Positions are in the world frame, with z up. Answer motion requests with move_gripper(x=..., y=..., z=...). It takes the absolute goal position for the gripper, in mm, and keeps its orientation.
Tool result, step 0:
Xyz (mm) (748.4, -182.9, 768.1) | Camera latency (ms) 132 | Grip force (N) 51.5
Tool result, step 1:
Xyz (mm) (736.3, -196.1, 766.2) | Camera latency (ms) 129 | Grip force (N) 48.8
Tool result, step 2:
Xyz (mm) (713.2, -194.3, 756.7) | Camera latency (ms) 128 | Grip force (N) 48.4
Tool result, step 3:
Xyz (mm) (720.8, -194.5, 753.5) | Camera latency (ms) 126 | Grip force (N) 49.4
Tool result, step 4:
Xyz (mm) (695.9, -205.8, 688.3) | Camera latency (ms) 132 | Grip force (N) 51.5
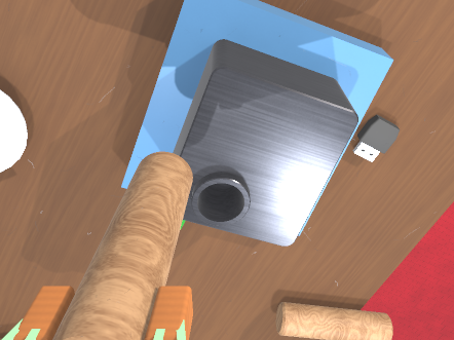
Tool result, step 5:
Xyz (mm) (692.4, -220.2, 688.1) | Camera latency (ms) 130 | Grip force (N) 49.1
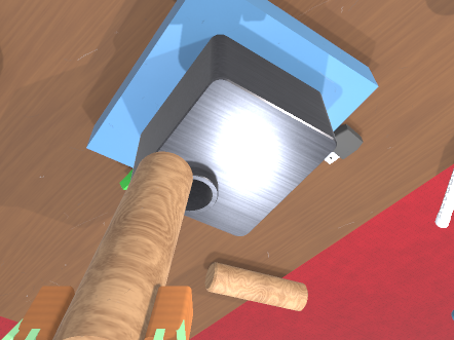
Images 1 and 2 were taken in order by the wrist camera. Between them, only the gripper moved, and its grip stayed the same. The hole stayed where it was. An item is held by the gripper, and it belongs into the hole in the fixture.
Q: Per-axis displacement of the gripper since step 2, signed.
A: (-20.8, -25.9, -68.6)
